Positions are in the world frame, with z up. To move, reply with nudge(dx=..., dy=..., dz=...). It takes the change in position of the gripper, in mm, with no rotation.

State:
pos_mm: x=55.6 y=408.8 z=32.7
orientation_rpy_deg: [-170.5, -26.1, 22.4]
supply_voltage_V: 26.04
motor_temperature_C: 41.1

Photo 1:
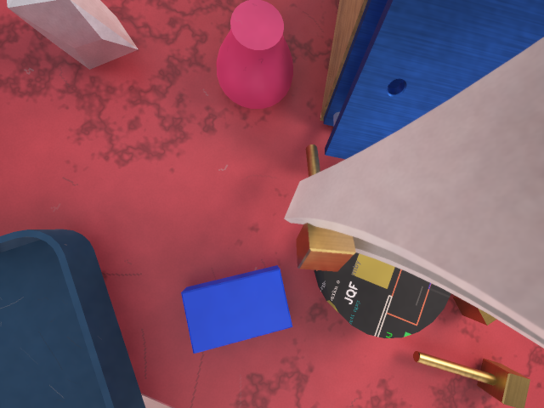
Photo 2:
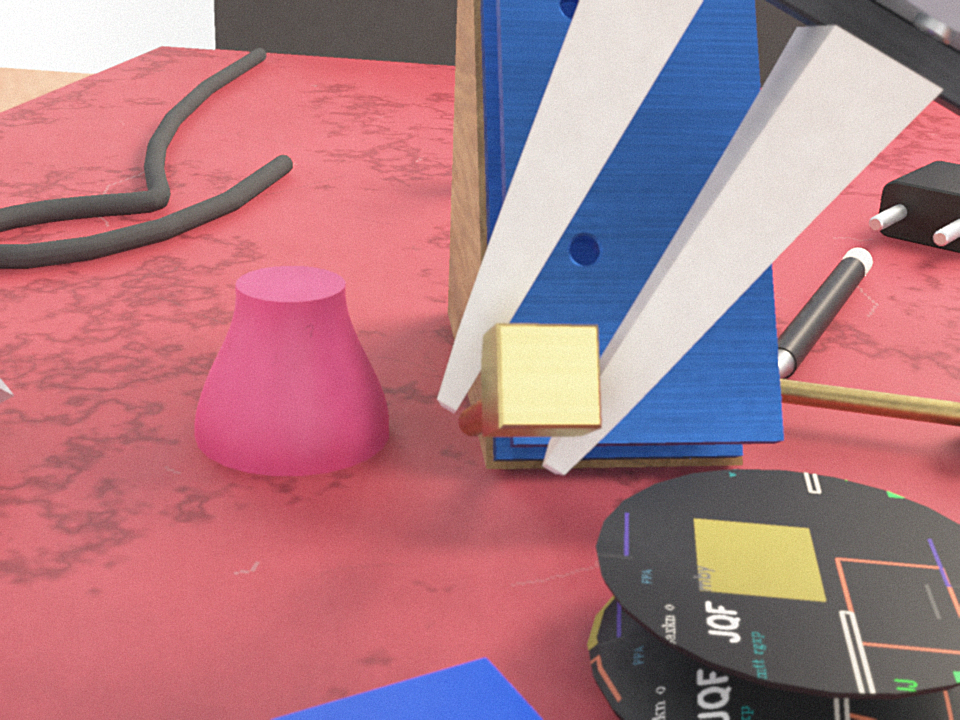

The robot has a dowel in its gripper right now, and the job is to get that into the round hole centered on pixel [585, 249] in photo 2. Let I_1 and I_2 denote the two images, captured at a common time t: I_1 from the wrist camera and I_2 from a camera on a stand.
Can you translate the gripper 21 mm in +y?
nudge(dx=0.0, dy=21.0, dz=0.0)
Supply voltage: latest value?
26.04 V
